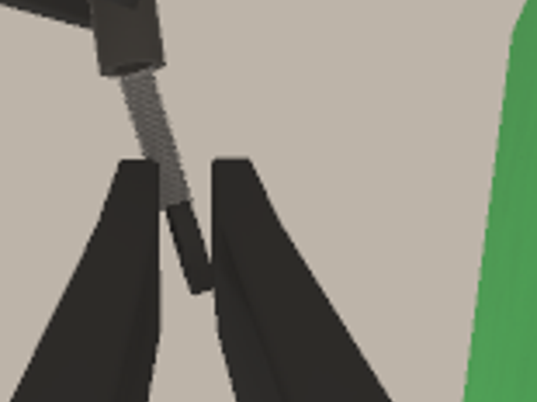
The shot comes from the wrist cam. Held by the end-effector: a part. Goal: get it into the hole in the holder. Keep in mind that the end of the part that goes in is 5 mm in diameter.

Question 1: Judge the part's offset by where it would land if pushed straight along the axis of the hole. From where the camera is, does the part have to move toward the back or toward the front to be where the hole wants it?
back

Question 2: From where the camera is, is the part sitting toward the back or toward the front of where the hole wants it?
front

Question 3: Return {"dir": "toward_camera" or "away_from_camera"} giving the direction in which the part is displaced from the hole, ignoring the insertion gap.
{"dir": "toward_camera"}

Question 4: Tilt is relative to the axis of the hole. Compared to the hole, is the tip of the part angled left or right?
Left.

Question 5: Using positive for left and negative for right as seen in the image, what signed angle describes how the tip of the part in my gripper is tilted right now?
9°

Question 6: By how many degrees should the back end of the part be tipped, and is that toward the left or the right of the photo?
9°, toward the left.
